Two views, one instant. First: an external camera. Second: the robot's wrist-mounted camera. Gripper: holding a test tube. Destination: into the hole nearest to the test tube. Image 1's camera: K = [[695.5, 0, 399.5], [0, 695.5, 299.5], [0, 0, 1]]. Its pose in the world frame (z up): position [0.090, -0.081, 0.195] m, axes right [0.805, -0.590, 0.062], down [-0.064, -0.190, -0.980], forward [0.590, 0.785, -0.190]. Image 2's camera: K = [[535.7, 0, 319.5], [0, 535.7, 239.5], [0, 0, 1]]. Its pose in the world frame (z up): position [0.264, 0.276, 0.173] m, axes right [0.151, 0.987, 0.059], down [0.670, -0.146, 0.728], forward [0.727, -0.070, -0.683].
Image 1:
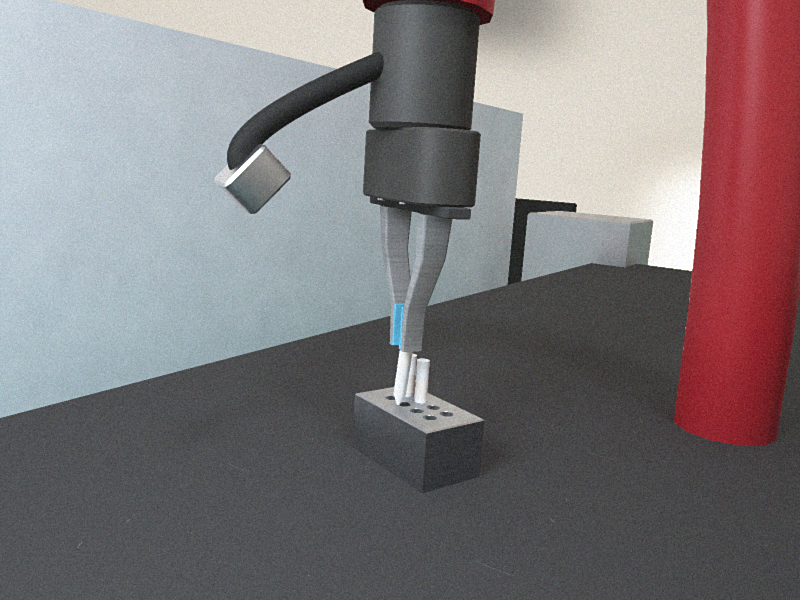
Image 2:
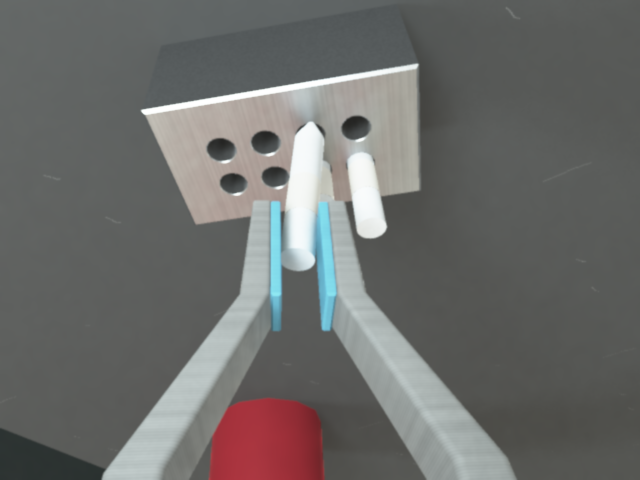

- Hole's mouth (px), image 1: (404, 404)
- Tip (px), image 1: (398, 404)
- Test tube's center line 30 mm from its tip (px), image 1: (404, 362)
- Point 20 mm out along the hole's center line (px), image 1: (406, 375)
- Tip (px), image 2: (311, 124)
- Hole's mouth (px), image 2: (310, 136)
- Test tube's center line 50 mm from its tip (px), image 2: (297, 253)
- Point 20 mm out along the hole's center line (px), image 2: (314, 179)
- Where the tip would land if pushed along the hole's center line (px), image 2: (311, 124)
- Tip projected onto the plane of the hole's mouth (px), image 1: (398, 404)
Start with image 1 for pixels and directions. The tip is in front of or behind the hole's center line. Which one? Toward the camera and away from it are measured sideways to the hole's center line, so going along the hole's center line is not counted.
In front
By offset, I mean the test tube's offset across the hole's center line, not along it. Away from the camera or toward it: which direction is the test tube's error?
Toward the camera.
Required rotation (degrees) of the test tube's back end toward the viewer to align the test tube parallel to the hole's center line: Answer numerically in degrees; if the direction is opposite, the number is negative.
-5
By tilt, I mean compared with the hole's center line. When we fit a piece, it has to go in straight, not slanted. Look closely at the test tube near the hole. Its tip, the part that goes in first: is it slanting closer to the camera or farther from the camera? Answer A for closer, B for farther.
B
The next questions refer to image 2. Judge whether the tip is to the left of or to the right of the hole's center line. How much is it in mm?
0 mm
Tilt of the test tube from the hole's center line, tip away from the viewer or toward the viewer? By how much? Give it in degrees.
Toward, 1°
